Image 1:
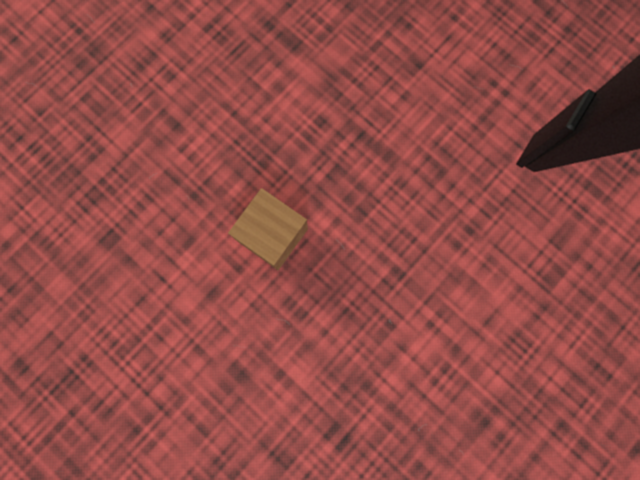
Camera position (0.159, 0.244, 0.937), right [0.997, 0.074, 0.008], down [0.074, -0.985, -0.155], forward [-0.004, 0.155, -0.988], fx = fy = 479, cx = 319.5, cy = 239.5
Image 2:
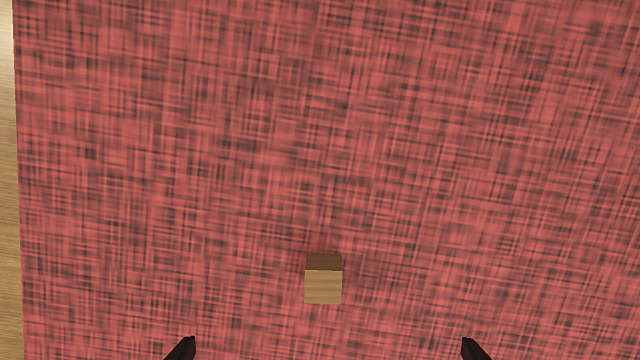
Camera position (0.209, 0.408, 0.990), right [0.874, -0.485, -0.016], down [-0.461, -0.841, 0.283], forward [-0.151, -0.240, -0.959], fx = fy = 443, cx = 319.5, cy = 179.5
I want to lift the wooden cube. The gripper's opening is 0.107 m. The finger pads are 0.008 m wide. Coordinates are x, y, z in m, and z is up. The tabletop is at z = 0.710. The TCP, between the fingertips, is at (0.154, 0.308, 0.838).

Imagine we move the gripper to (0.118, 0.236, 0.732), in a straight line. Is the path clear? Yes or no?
Yes

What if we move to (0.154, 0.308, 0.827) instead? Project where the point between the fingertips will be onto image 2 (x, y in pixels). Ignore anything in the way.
(327, 328)

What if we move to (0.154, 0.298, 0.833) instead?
(339, 356)

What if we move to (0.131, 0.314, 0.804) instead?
(279, 309)

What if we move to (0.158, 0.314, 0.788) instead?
(328, 270)
